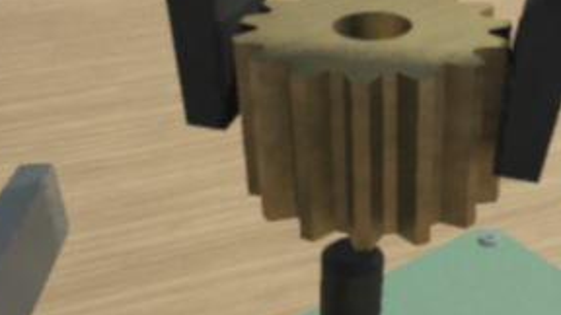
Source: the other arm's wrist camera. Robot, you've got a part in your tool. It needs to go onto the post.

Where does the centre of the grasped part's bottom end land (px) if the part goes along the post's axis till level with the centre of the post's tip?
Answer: [369, 261]
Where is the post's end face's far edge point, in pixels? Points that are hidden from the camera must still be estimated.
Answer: [353, 235]
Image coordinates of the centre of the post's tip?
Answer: [352, 249]
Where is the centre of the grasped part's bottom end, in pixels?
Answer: [373, 174]
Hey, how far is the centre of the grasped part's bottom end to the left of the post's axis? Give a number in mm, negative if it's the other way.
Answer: -2.6
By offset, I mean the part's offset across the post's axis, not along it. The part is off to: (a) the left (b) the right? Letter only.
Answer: b
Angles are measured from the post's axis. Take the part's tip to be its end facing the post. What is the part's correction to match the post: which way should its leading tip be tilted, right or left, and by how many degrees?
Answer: Left, 3 degrees
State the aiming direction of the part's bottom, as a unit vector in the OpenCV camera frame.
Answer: [0.02, 0.88, 0.48]
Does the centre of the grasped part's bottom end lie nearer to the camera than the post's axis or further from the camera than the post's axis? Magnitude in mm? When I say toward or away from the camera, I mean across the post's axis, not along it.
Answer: nearer, 2.8 mm
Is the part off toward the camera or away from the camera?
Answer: toward the camera
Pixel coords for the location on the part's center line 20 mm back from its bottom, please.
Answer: [372, 45]
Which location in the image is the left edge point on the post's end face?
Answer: [330, 248]
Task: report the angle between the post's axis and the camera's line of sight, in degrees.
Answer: 53°
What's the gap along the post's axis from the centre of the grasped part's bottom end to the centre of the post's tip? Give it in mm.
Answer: 15.7 mm
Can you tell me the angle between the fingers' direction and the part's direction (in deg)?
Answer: 3°
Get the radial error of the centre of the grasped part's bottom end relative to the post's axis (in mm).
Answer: 3.8 mm
